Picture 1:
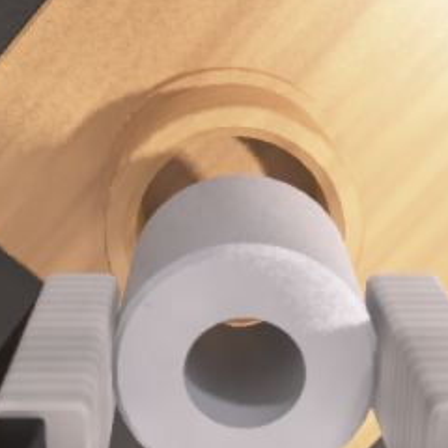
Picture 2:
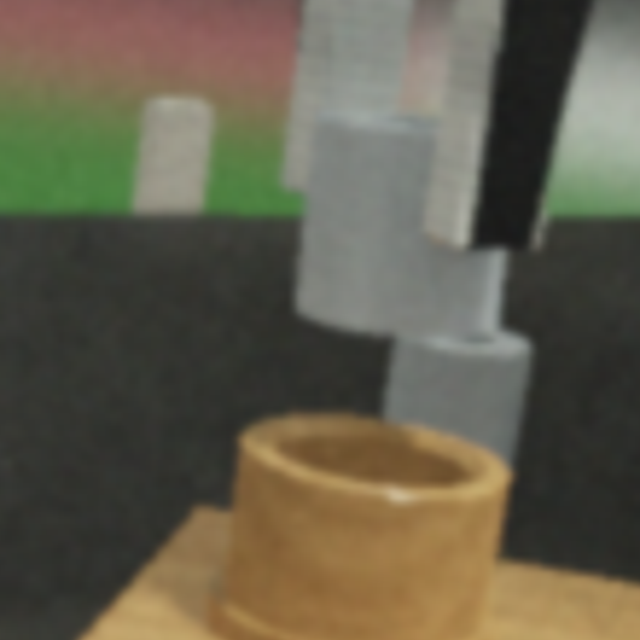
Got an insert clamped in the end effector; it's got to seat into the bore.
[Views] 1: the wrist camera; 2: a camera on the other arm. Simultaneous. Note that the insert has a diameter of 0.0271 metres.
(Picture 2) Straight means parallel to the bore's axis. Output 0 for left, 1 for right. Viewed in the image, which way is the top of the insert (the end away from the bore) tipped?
0
